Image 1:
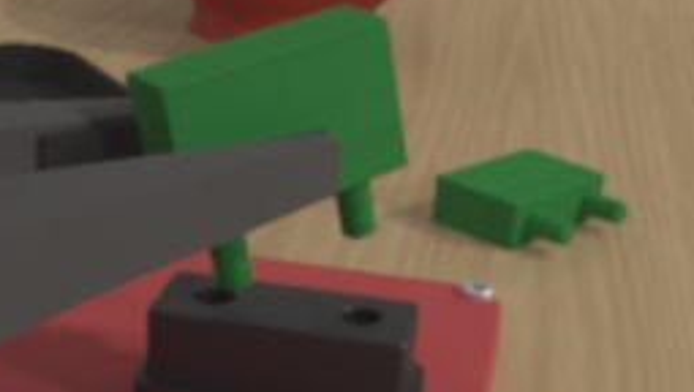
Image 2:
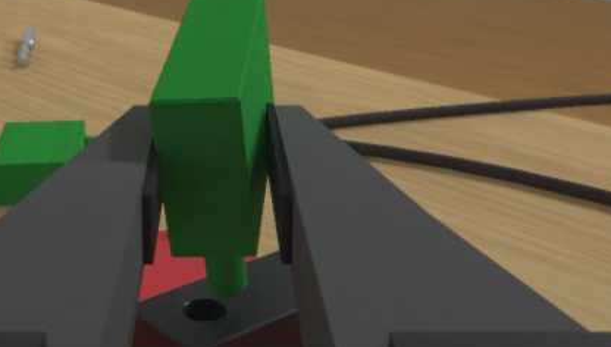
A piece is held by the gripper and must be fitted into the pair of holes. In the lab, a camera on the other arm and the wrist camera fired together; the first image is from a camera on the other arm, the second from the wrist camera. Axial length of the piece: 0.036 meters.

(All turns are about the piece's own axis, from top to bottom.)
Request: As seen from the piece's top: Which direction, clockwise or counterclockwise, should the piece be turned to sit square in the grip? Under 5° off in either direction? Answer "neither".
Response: counterclockwise

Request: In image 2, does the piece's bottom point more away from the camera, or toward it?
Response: away

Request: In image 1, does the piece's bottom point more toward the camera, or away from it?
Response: away

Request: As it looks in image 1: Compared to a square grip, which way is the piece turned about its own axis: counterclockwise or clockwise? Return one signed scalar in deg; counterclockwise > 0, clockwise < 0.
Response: -7

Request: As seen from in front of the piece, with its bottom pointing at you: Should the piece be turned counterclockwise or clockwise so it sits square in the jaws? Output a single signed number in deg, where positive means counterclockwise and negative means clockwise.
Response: -7
